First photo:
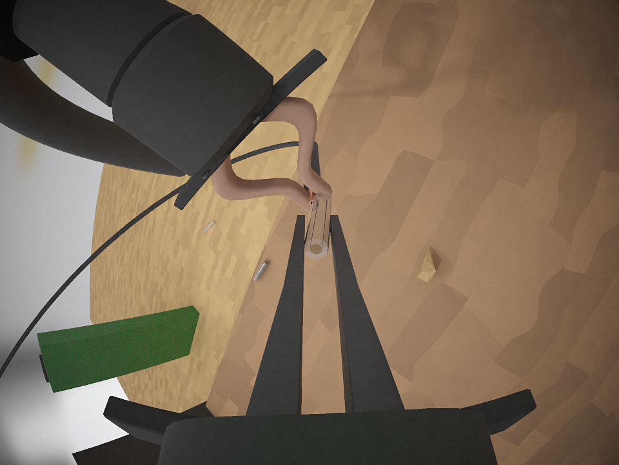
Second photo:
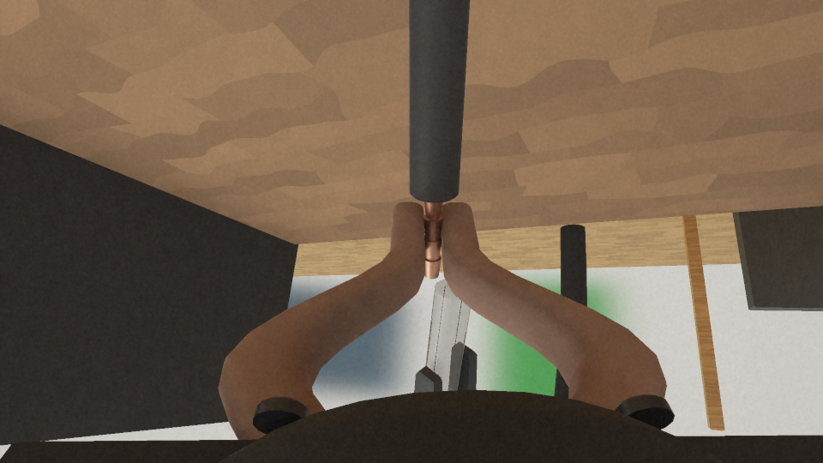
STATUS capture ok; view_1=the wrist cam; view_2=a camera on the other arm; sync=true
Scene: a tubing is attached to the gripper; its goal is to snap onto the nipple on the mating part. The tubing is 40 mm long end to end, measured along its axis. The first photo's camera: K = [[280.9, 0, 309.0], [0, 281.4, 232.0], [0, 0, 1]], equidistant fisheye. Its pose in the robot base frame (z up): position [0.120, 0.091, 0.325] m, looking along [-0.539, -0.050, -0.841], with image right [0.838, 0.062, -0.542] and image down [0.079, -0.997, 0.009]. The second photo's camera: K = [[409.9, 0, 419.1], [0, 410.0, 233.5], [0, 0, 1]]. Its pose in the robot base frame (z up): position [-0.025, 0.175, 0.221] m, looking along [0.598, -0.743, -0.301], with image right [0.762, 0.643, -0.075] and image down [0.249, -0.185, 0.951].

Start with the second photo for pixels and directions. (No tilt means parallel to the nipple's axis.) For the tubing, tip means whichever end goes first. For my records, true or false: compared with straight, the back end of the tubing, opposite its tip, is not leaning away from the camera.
True
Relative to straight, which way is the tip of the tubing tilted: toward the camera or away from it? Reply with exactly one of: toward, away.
away
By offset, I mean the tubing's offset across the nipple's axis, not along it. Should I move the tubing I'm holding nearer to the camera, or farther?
I should move it nearer.
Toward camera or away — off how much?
1.5 mm away from the camera.
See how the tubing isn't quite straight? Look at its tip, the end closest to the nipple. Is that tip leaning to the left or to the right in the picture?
Right
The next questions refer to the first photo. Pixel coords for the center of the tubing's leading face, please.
[322, 201]
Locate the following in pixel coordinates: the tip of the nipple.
[312, 202]
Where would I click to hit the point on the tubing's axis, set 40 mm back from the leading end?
[315, 249]
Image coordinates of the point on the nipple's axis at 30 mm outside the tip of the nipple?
[313, 235]
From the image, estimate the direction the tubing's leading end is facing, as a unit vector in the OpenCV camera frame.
[0.10, -0.56, 0.82]
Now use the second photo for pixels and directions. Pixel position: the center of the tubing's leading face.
[454, 288]
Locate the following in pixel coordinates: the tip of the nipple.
[431, 275]
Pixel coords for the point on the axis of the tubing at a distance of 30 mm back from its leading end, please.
[441, 378]
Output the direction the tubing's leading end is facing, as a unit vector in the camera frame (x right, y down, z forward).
[0.09, -0.91, -0.40]
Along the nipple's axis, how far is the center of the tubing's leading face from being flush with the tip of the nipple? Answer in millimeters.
4.5 mm
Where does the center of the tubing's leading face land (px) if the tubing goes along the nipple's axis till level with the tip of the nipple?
[455, 273]
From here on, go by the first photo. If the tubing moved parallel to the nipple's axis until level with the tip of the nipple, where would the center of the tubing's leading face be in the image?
[322, 197]
